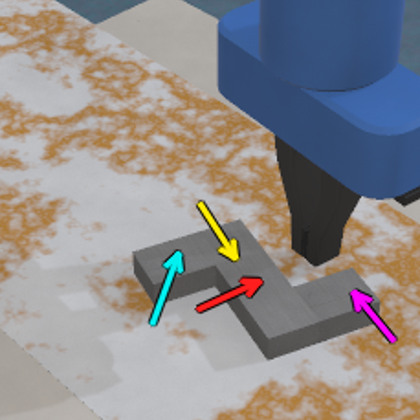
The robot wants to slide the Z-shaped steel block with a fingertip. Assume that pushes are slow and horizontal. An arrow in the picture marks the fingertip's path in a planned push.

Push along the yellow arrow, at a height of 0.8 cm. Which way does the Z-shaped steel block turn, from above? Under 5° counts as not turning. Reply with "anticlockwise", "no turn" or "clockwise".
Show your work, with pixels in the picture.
The push goes from [200, 204] to [235, 257].
In the picture, it goes mostly down.
The center of mass is at [253, 286].
The push's line passes through the center of mass.
Pushing down, through the center of mass, slides it with almost no turn.
Answer: no turn
